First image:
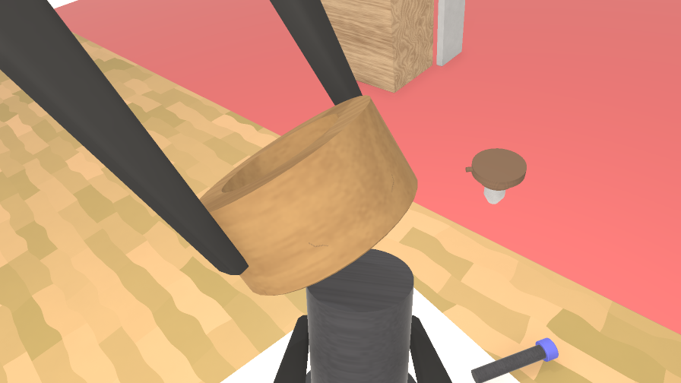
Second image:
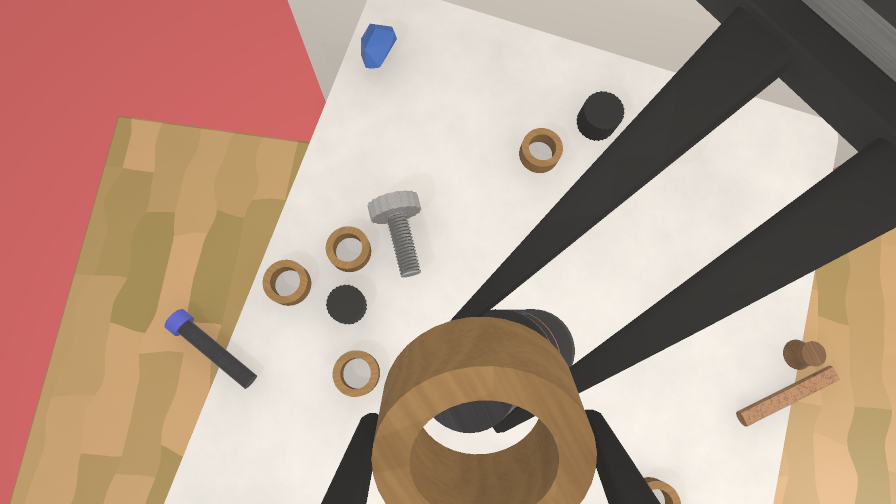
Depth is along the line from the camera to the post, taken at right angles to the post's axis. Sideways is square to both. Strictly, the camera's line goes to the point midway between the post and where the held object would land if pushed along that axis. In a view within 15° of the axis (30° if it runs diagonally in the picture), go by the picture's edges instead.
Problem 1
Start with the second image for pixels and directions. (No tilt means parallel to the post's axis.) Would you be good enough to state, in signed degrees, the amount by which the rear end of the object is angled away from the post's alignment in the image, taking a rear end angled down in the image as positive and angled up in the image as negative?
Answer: +30.6°
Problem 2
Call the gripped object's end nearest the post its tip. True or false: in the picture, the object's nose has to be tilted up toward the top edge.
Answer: False
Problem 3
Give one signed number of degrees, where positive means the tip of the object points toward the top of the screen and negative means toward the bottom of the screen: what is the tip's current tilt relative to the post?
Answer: 30.6
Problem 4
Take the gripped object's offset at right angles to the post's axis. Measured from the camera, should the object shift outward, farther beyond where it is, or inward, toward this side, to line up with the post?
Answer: Outward
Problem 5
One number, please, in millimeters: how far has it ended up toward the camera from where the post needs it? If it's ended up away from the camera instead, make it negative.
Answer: +3.8 mm
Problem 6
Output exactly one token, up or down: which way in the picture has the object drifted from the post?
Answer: down
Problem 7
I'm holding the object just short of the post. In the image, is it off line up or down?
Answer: down
